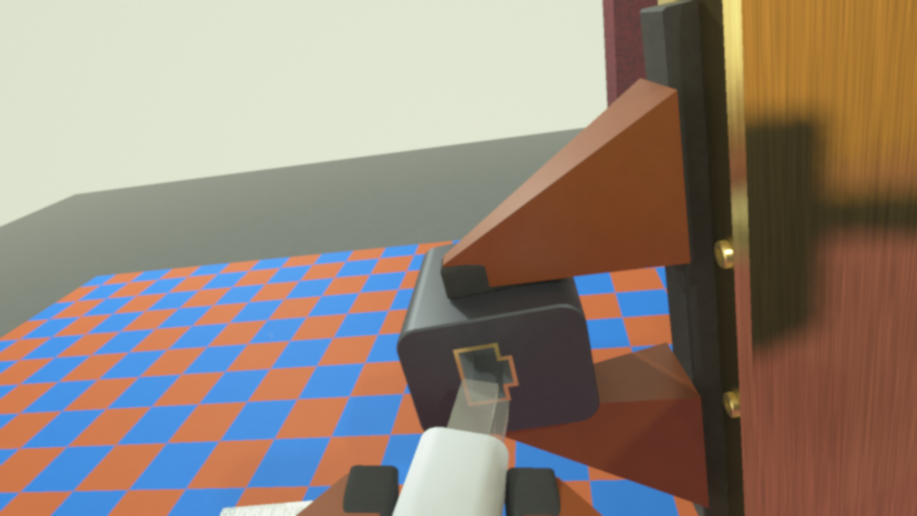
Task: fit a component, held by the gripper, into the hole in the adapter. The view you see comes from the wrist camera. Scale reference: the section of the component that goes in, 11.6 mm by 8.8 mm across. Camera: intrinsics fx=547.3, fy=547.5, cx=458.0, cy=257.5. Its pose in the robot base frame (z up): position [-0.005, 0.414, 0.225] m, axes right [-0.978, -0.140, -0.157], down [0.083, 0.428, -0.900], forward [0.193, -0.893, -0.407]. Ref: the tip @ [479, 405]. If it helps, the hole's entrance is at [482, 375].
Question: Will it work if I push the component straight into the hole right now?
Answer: Not yet. Tilt the component's tail end 8° right, pivoting on its tip. Roll it 15° counterclockwise, as seen from its tail end. Shift the component 0.9 mm towards the camera. Then guide it straight in.

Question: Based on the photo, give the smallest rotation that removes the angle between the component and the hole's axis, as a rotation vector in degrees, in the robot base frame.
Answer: [0, 0, 8]

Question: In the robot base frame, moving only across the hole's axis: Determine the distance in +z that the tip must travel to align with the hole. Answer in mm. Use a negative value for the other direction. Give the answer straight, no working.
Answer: 0.8

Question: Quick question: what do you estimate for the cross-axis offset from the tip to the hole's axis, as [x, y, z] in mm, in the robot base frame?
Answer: [-0.5, -0.1, 0.8]
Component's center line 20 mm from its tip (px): [457, 489]
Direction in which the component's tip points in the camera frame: [0.20, -0.41, 0.89]
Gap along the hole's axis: 8.2 mm
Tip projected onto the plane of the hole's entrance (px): [480, 379]
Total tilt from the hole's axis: 8°
